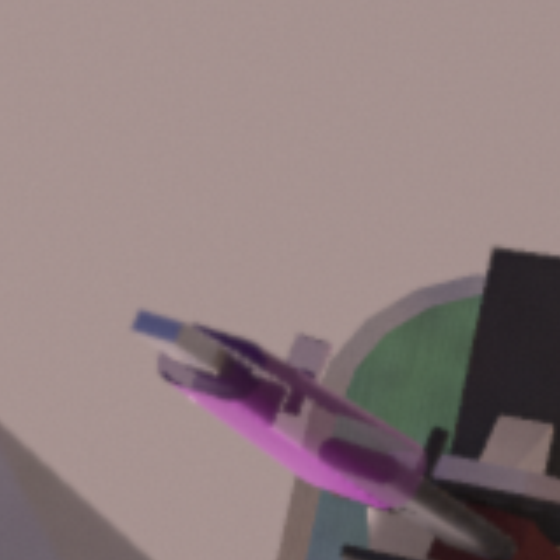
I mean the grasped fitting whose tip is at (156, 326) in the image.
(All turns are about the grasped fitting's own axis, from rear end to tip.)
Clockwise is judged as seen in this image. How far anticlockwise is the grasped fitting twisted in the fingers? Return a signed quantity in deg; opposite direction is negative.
-10.6
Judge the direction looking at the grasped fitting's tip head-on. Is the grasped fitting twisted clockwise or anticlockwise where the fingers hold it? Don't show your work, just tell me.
clockwise
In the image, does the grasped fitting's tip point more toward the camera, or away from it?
toward
